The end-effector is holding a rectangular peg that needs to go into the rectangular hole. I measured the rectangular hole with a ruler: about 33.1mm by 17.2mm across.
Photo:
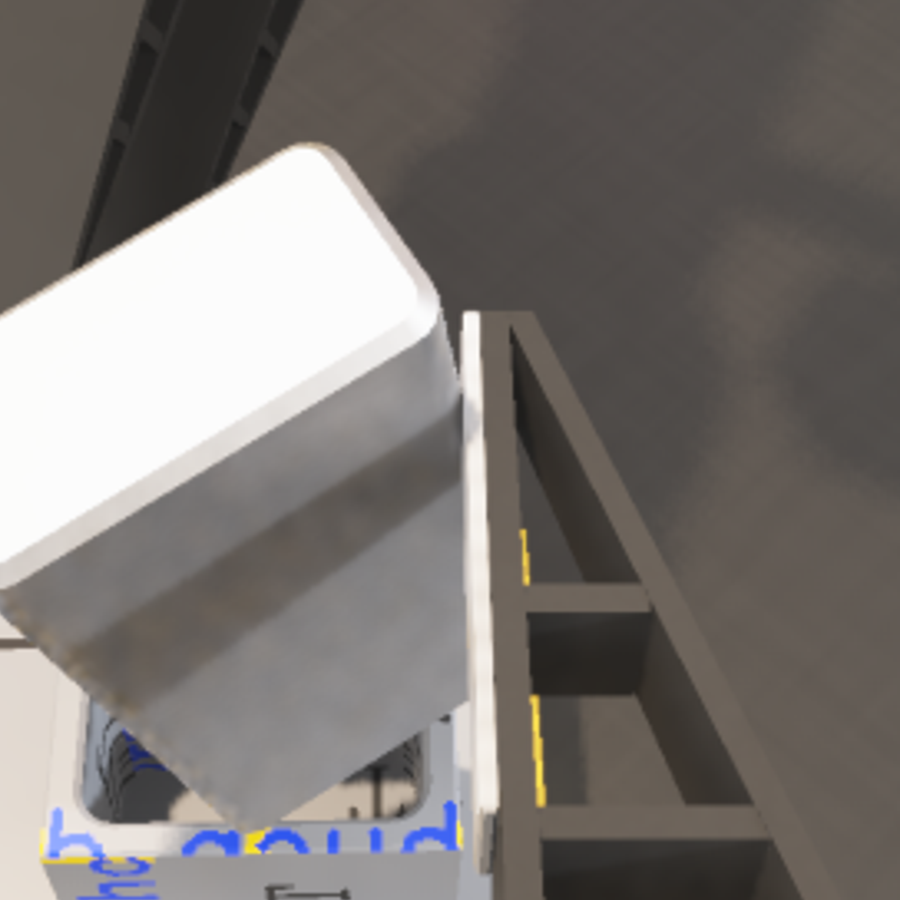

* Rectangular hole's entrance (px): [253, 734]
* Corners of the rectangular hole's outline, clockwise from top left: [90, 658], [419, 652], [424, 815], [77, 821]
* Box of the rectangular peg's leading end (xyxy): [177, 541, 521, 831]
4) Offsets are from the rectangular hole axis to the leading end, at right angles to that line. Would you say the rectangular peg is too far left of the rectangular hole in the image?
No
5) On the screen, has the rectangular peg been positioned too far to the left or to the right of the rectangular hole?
It has been positioned too far to the right.
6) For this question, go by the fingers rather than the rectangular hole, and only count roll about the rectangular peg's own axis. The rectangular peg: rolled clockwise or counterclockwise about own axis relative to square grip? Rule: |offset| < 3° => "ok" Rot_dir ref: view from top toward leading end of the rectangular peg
Counterclockwise
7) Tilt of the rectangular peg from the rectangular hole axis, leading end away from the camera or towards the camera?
Away
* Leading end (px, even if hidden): [348, 682]
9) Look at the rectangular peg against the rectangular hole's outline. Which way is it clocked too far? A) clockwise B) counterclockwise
B
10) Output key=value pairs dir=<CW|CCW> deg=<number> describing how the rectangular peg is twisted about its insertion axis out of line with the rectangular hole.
dir=CCW deg=29.0
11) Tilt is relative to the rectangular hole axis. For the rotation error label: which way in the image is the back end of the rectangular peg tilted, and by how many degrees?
Left, 9.1°
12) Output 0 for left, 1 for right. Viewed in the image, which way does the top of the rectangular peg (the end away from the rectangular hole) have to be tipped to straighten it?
1
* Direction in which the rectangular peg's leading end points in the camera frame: [0.14, 0.42, 0.90]
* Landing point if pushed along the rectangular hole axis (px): [350, 728]
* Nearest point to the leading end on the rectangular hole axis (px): [246, 688]
